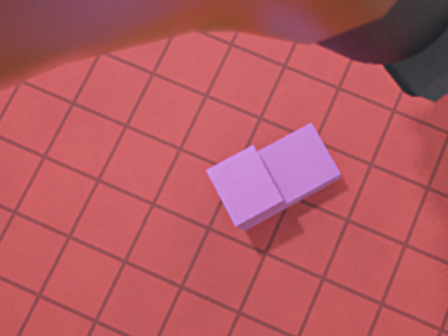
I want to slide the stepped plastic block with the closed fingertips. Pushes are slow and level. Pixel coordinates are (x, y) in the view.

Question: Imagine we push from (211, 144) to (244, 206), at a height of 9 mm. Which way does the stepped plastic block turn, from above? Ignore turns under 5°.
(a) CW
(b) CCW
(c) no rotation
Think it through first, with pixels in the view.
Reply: In the view, it goes mostly down.
The center of mass is at (268, 180).
The push's line passes left of the center of mass.
Pushing down, left of the center of mass, turns it counterclockwise.
Answer: b
